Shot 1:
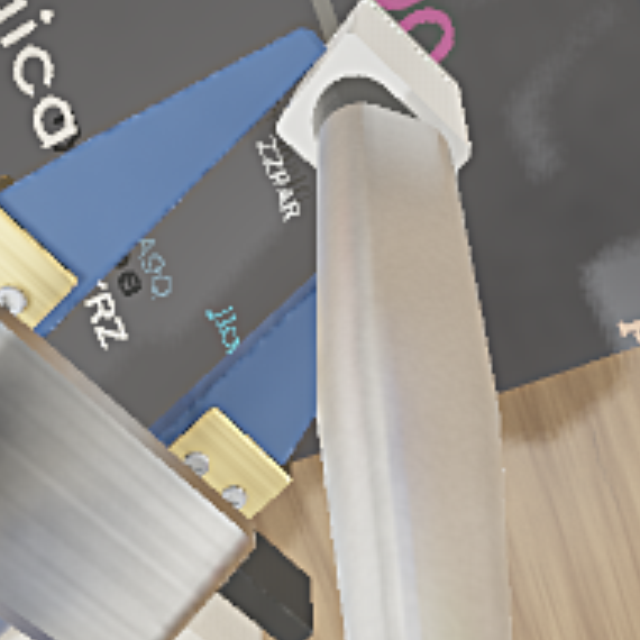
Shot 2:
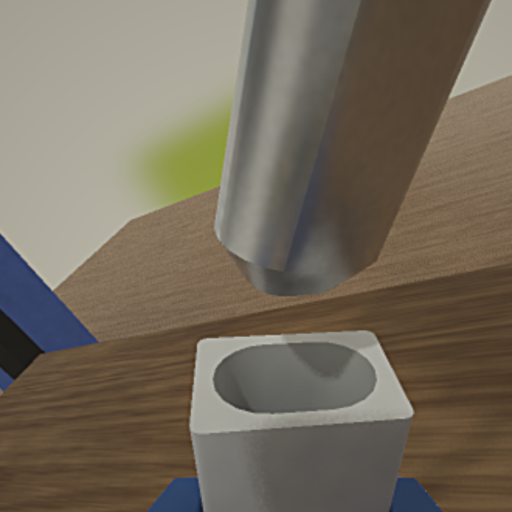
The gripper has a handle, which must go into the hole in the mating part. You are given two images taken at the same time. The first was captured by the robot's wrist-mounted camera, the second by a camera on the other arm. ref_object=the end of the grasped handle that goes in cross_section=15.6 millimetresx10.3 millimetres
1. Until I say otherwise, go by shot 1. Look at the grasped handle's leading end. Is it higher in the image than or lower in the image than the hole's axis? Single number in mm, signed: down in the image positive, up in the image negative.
-2.3
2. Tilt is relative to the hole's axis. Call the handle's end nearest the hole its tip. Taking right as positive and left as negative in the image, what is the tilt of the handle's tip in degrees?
-4°
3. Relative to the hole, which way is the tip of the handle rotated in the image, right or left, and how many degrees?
Left, 4 degrees
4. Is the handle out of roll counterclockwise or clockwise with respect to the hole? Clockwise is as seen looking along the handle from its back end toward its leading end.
Counterclockwise
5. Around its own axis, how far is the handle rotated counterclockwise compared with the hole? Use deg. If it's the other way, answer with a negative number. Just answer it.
22
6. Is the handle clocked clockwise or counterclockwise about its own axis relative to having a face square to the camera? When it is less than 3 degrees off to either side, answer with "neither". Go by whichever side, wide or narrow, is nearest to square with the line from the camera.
Clockwise
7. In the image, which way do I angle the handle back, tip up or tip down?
Tip down
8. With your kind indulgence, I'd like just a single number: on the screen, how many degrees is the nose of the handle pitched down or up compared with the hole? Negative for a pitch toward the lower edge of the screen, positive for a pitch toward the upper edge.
+15°
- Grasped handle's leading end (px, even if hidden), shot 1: (383, 138)
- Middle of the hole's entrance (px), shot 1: (374, 140)
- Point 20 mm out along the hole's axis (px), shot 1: (367, 182)
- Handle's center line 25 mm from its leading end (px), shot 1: (395, 261)
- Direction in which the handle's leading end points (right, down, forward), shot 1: [-0.08, -0.76, 0.65]
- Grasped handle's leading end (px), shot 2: (289, 275)
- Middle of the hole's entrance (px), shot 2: (295, 373)
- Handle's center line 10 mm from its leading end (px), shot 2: (321, 170)
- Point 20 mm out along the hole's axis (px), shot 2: (301, 165)
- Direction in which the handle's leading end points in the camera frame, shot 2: [-0.26, 0.72, 0.65]
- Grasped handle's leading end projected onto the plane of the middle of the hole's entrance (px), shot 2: (288, 358)
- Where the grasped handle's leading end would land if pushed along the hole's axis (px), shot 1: (385, 121)
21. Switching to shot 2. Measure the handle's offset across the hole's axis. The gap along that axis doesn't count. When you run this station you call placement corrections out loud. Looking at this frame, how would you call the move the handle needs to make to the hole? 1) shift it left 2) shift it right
2
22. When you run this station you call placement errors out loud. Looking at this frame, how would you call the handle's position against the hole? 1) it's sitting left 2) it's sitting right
1
